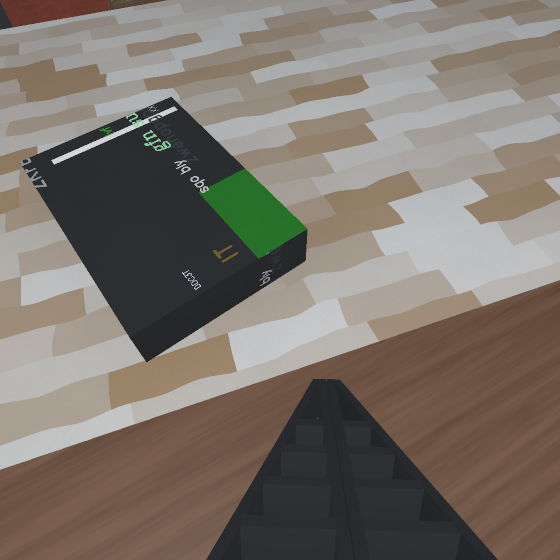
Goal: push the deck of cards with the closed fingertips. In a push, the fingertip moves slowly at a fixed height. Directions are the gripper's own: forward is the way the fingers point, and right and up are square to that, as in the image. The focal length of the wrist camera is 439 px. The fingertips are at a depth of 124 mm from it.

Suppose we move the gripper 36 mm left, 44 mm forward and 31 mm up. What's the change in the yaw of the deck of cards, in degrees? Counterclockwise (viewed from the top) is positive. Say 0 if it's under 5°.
8
